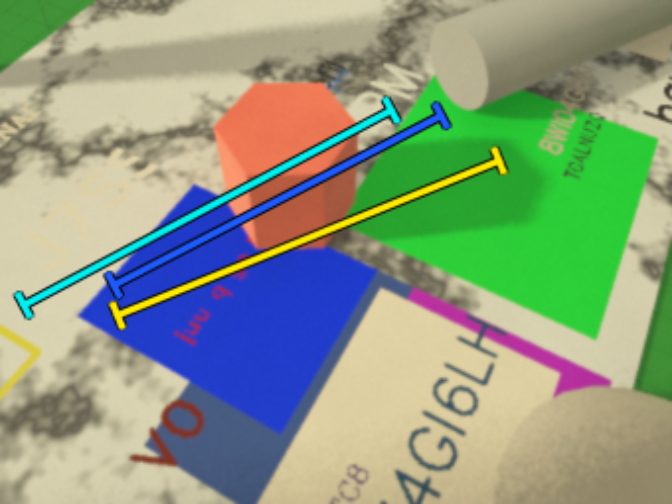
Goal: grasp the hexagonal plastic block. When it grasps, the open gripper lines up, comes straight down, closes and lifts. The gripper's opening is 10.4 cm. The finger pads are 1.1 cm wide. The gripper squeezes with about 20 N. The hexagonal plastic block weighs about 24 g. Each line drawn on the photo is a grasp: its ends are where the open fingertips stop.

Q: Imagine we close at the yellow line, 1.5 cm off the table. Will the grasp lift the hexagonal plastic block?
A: No
